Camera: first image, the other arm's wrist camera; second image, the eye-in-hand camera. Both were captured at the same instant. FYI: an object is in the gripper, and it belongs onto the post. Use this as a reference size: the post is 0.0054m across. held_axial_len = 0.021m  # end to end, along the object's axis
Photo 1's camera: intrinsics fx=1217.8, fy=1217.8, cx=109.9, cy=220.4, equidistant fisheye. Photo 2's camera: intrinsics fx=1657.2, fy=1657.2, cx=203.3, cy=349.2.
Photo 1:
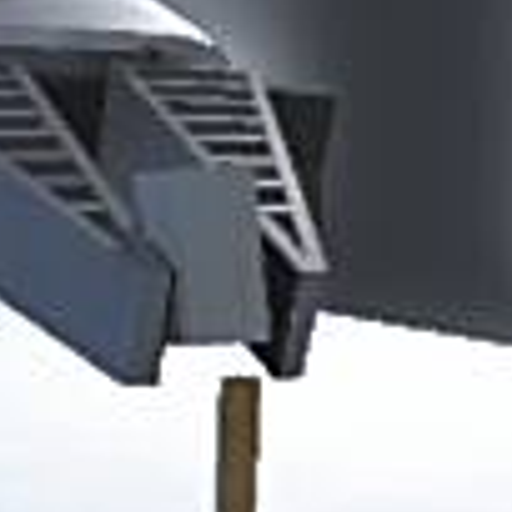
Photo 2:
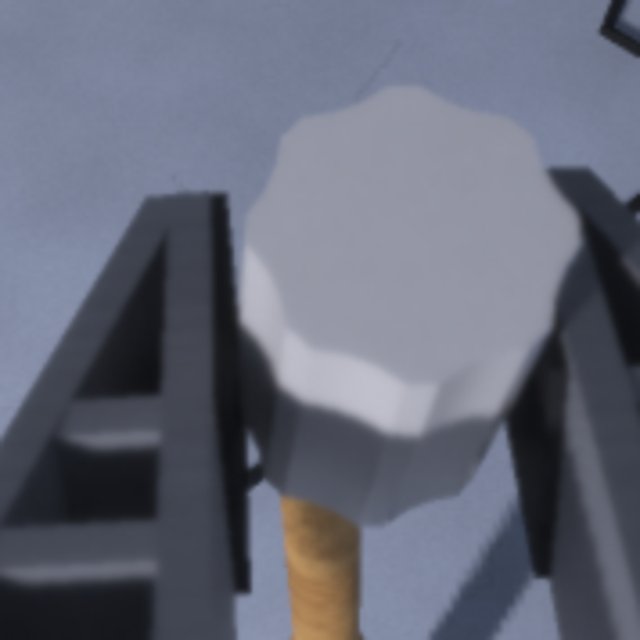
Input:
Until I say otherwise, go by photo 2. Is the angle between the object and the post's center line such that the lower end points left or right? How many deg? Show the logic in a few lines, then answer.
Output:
Lower end at [364, 400]
20 mm back along its center line: [411, 236]
If it were straight, that would be at [367, 198]
The difference has a component of 42.2 px right
At about 22.75 px/mm, that's 42.2 / 22.75 = 1.9 mm
Its top leans asin(1.9 / 20) = 5° that way, so its lower end points left
Final answer: Left, 5 deg
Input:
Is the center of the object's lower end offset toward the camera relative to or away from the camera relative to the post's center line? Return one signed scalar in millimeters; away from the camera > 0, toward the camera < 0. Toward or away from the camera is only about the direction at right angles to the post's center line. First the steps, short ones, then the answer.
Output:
Photo 2: lower end at [364, 400], post at [316, 385]
Photo 1: lower end at [211, 341], post at [240, 376]
Let g be the gap along the axis, d the offset away from photo 2's camera, and s the offset to the right in photo 2
s ≈ 2.7 mm
In photo 2 it looks -1.0 mm out along the axis: 0.46 g + 0.89 d - 0.03 s = -1.0
In photo 1 it looks 4.1 mm out along the axis: 0.98 g - 0.17 d - 0.07 s = 4.1
Solving: g = 3.9 mm, d = -3.0 mm
Final answer: -3.0
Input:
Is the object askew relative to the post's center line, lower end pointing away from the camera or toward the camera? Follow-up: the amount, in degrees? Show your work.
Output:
Lower end at [364, 400]
20 mm back along its center line: [411, 236]
If it were straight, that would be at [367, 198]
The difference has a component of 36.9 px toward the camera
At about 19.02 px/mm, that's 36.9 / 19.02 = 1.9 mm
Its top leans asin(1.9 / 20) = 5° that way, so its lower end points away from the camera
Final answer: Away, 5 deg
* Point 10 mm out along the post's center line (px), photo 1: [243, 293]
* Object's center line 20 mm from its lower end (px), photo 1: [195, 175]
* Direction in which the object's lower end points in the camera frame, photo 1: [0.09, 1.00, 0.00]
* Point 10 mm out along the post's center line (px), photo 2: [312, 298]
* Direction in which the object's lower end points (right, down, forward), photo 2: [-0.01, 0.39, 0.92]
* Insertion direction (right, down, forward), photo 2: [0.08, 0.48, 0.88]
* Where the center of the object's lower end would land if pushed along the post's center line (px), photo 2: [364, 431]
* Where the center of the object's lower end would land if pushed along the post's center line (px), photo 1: [210, 373]
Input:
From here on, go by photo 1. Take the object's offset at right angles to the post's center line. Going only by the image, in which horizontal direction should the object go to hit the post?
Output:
Rightward
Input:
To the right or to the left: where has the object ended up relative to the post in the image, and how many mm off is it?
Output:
To the left, 3.7 mm
